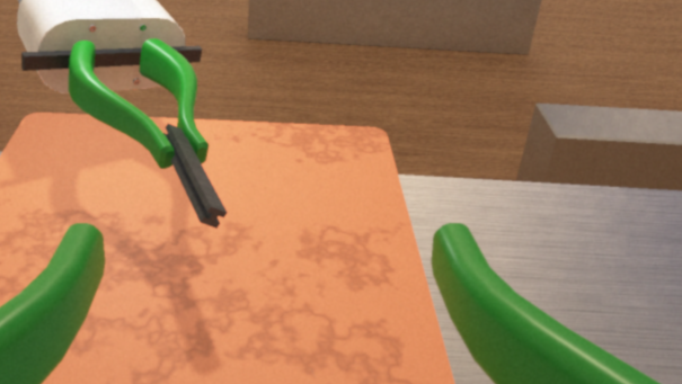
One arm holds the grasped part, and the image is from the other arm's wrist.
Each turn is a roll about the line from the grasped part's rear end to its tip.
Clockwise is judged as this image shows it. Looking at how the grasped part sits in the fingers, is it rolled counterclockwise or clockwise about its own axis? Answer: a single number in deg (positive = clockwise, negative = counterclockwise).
+25.7

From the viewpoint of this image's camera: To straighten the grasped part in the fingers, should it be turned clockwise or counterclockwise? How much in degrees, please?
Counterclockwise, 25.7 degrees

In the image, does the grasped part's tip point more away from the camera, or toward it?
Toward

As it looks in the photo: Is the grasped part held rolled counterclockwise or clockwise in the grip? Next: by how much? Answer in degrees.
Clockwise, 25.7 degrees

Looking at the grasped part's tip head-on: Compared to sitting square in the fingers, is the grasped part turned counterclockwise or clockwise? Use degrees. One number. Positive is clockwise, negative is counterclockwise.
+25.7
